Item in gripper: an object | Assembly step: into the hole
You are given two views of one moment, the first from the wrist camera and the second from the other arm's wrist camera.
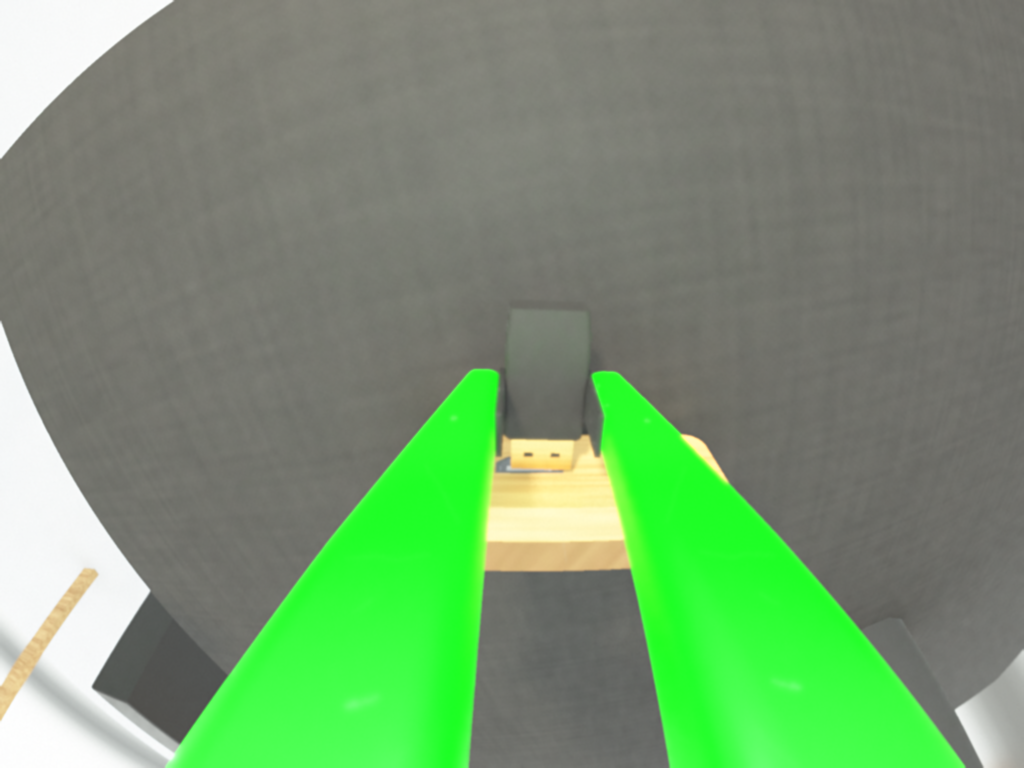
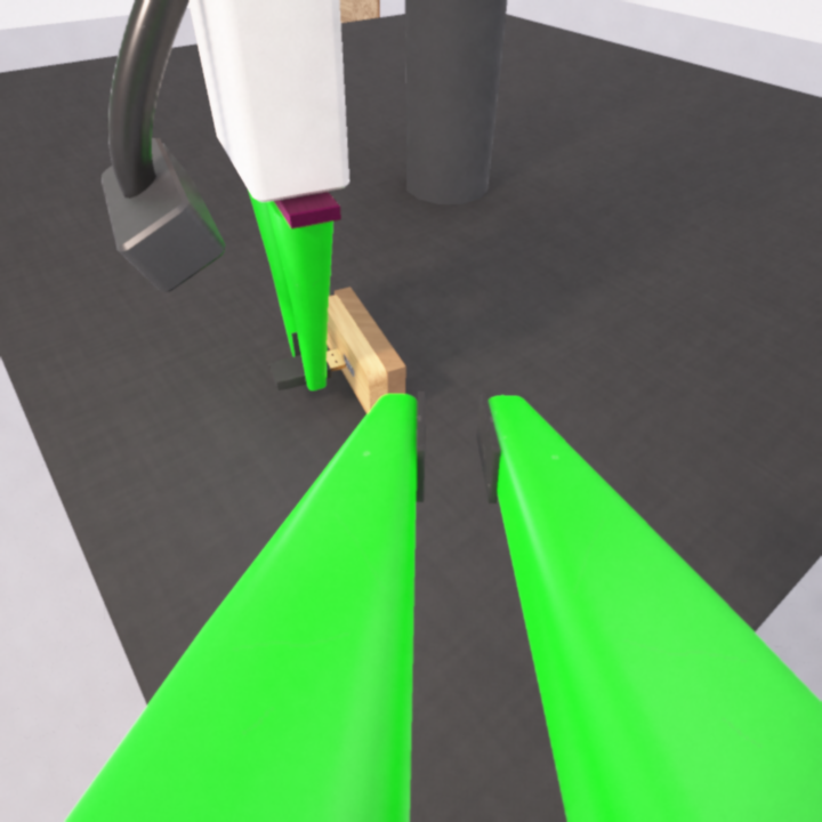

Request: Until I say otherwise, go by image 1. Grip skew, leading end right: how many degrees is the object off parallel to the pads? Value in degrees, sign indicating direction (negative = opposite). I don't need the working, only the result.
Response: -1
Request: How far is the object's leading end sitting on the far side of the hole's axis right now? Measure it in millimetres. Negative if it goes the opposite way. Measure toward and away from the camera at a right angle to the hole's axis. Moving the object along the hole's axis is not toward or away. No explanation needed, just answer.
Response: -4.0
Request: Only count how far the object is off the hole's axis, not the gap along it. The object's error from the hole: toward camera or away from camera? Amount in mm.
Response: Toward camera, 4.0 mm.
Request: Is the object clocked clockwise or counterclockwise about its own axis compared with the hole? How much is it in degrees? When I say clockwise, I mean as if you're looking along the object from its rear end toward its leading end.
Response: 1 degree clockwise
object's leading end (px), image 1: (540, 464)
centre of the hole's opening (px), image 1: (529, 465)
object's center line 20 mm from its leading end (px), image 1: (545, 389)
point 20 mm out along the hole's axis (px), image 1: (531, 393)
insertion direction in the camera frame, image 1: [-0.01, 0.91, 0.42]
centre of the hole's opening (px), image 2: (349, 366)
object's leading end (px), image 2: (341, 359)
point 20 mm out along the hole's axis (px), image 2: (315, 375)
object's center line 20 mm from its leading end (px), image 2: (307, 368)
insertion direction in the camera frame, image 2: [0.91, -0.29, 0.31]
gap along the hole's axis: 3.2 mm
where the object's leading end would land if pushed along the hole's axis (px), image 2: (347, 357)
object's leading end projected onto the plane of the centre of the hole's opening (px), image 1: (539, 474)
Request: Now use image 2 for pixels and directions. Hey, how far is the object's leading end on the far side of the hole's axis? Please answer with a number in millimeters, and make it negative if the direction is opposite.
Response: -0.9
